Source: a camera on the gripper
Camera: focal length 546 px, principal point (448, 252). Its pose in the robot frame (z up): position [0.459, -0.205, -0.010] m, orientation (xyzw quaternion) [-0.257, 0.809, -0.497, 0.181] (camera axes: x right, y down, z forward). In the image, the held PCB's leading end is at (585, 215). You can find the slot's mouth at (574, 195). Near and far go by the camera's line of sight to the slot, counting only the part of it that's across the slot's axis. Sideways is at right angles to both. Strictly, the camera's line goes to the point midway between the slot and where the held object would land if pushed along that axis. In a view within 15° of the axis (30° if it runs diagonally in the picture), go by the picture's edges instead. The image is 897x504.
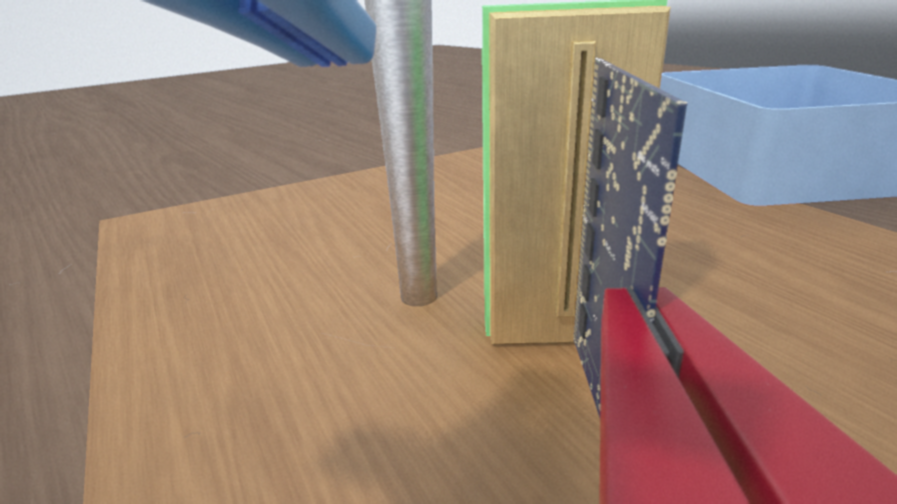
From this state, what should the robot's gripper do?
It's lined up and straight, so guide it straight in.
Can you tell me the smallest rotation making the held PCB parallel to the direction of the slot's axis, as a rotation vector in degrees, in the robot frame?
[0, 0, 0]
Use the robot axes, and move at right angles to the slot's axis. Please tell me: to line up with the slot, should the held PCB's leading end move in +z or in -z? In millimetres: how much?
0.0 mm
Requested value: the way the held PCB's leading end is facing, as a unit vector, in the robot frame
[0.59, -0.81, 0.00]
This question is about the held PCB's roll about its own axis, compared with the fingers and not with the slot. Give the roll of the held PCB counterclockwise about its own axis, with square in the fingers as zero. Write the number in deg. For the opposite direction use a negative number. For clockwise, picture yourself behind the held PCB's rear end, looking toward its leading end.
0.0
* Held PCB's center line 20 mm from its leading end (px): (600, 242)
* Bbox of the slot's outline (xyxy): [563, 57, 586, 306]
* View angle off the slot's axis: 23.6 degrees
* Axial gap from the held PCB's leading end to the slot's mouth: 18.3 mm
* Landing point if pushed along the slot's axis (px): (574, 195)
